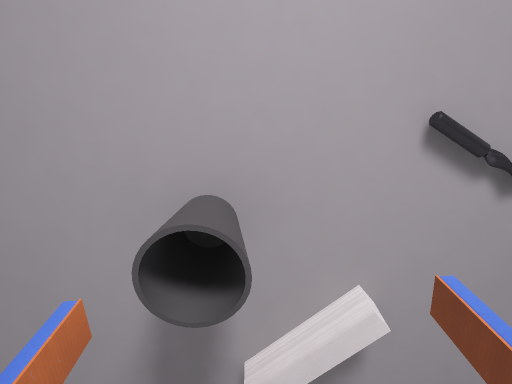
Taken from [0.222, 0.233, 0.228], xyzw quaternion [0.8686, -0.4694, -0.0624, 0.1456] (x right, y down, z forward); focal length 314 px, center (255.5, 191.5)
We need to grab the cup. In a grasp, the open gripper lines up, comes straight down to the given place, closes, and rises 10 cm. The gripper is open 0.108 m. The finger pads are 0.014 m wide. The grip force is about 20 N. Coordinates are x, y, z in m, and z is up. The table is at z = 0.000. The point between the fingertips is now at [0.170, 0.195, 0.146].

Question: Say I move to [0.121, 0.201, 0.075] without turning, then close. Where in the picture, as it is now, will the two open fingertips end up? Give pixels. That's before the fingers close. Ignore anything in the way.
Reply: [100, 286] and [292, 273]

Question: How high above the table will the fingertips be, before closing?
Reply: 0.075 m

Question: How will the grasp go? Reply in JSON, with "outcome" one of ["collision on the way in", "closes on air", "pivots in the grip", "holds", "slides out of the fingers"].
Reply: {"outcome": "holds"}
